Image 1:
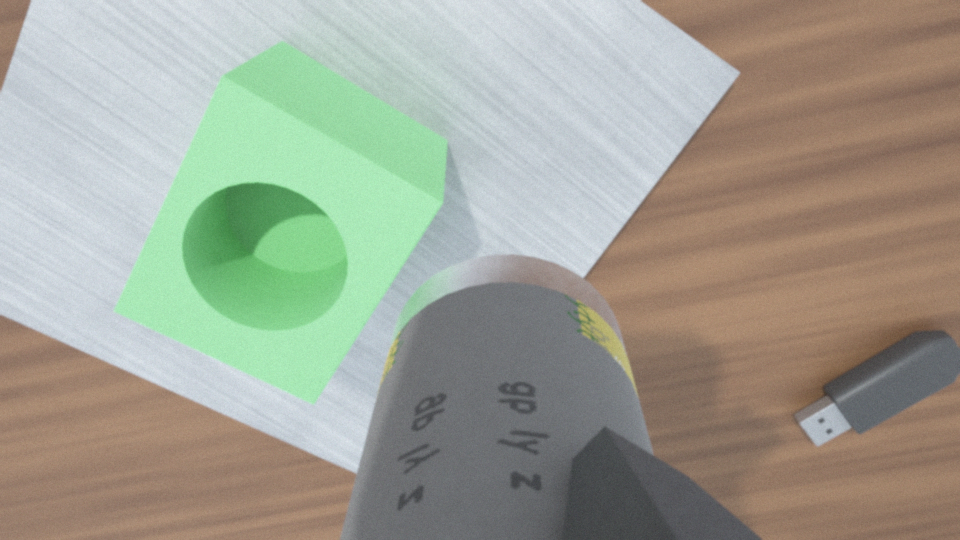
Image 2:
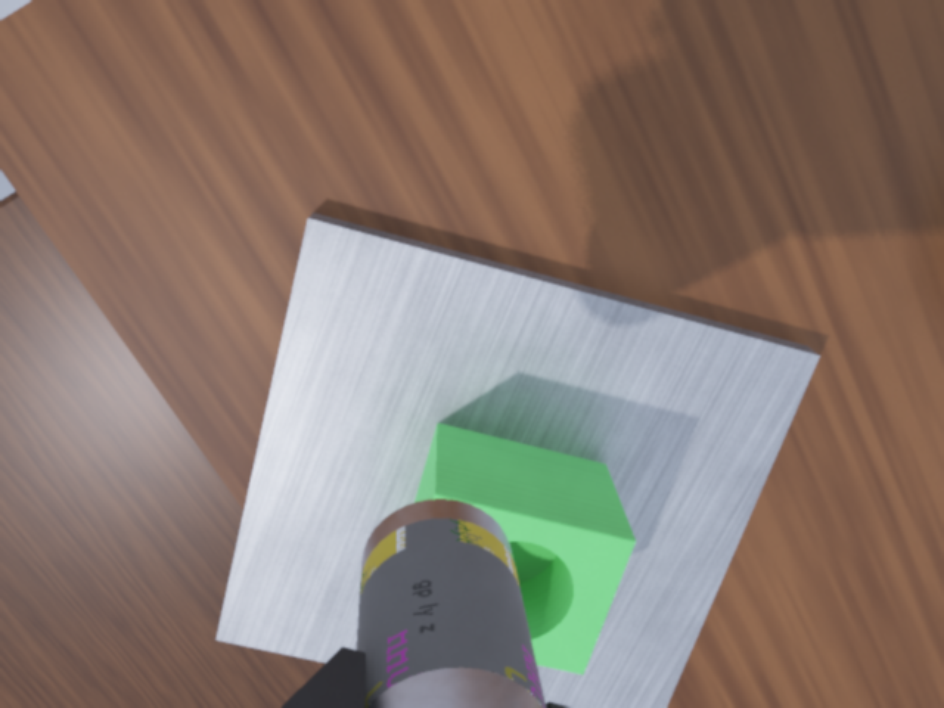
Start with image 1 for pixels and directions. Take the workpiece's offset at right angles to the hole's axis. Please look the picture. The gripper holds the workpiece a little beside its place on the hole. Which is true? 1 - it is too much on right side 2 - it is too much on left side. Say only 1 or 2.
1

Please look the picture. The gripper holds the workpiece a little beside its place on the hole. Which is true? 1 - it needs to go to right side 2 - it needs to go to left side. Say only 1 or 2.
2

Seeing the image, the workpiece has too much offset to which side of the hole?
The right

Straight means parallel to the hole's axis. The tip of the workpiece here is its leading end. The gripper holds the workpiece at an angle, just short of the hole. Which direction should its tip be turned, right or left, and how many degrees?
Left, 2 degrees

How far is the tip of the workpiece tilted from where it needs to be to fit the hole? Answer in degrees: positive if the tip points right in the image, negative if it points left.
+2°

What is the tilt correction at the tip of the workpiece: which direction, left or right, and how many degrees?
Left, 2°

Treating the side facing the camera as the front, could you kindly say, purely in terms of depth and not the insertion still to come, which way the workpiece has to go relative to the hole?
Toward the back

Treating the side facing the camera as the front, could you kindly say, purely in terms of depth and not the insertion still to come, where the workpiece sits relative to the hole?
In front of it

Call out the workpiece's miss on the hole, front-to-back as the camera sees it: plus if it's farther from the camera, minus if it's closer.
-20.3 mm

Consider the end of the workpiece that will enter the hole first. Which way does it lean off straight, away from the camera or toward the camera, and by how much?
Toward the camera, 3°

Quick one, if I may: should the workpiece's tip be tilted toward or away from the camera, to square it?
Away
